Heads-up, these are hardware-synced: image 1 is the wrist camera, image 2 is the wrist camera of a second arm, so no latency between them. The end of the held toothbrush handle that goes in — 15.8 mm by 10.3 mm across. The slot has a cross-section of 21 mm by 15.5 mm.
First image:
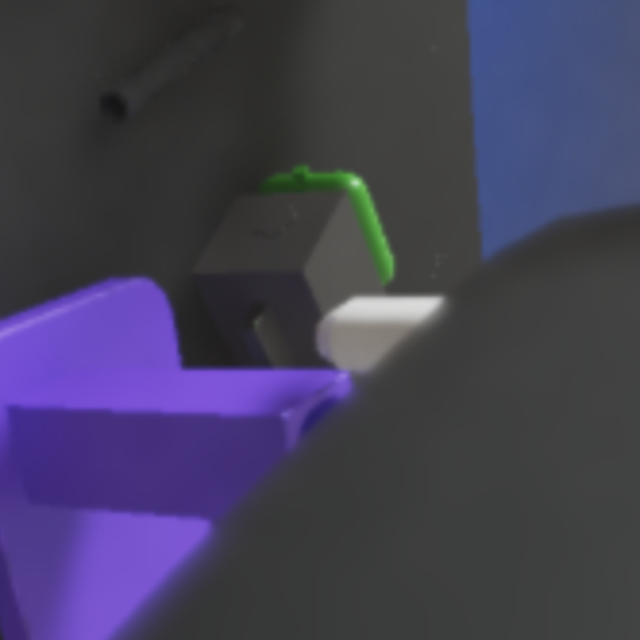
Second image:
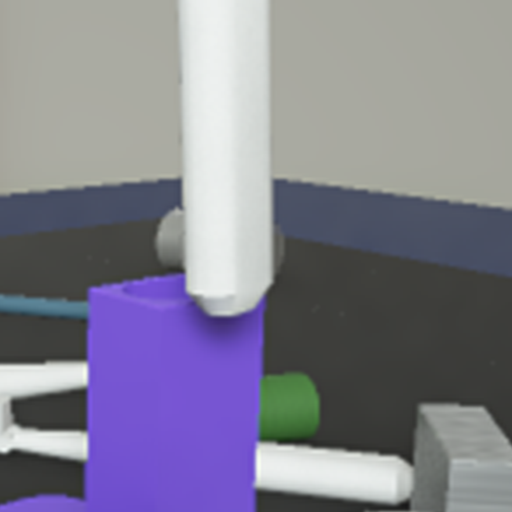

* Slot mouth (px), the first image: [326, 446]
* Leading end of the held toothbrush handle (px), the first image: [328, 334]
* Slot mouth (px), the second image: [176, 288]
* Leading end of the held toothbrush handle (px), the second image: [229, 309]
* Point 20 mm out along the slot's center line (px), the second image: [180, 176]
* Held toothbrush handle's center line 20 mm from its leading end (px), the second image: [227, 187]
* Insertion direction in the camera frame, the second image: [0.01, 0.97, 0.24]
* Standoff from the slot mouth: 0.4 mm
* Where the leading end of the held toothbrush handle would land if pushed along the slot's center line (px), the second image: [229, 311]
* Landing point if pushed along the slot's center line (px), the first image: [325, 334]
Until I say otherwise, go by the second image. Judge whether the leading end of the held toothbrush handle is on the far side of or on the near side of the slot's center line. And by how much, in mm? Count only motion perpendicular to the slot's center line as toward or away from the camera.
16.7 mm to the near side
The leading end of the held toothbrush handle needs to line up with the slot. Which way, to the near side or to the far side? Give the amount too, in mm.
16.7 mm to the far side
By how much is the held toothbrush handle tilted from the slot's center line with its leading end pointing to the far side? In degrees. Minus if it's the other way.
1
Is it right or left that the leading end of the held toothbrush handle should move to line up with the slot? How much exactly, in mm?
9.0 mm left
